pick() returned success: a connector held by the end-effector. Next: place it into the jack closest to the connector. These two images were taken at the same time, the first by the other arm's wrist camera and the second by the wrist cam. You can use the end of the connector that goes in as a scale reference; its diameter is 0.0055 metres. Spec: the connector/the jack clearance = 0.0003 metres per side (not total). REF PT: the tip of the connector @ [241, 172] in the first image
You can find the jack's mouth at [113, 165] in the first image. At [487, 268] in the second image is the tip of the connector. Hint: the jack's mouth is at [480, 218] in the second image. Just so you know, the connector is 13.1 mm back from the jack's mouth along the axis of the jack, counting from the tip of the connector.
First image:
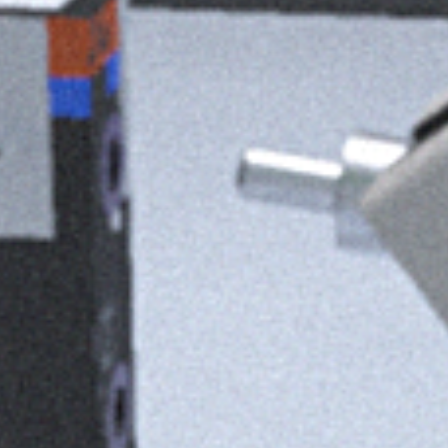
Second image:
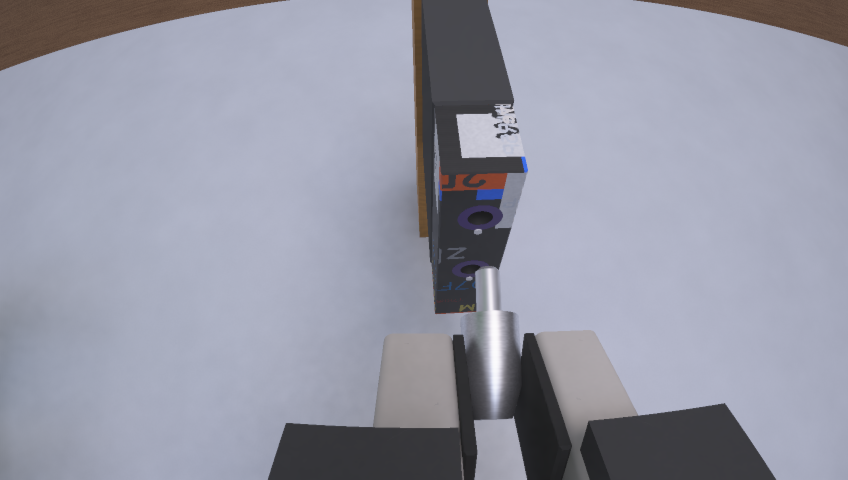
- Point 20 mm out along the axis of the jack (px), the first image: [308, 174]
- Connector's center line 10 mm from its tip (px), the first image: [337, 189]
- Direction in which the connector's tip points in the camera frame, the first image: [-0.97, -0.18, 0.15]
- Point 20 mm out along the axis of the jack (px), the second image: [490, 297]
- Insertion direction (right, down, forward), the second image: [-0.05, -0.87, 0.49]
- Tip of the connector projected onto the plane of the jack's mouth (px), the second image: [480, 218]
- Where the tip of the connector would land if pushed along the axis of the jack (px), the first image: [113, 166]
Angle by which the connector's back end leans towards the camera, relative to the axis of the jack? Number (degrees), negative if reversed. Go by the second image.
-6
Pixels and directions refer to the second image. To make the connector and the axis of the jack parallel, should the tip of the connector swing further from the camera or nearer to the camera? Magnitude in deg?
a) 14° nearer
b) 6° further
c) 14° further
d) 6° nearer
b
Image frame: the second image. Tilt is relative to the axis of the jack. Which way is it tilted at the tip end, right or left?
right
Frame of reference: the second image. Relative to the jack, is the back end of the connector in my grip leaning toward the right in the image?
No
